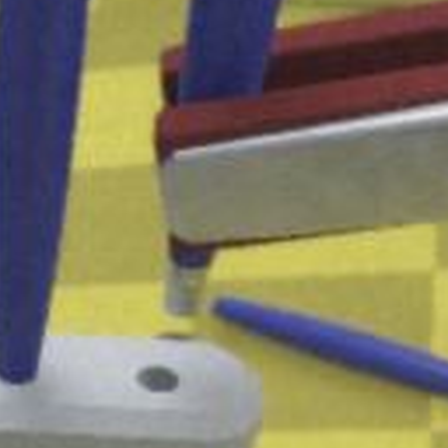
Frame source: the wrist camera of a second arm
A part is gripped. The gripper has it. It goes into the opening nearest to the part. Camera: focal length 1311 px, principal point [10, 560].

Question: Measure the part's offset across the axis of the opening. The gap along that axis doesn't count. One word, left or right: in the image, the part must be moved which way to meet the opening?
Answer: left
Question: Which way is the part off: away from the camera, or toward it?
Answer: away
